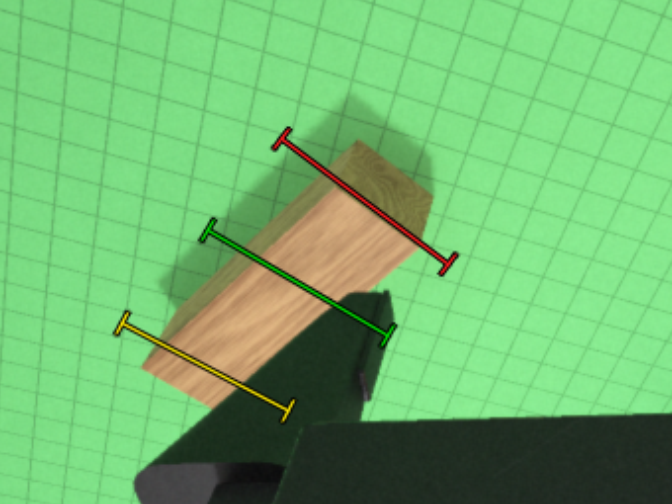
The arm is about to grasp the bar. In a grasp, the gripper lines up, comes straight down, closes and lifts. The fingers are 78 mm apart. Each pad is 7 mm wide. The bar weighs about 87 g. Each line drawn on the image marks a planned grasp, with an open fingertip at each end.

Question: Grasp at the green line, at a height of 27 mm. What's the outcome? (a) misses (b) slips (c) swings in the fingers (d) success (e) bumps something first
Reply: d
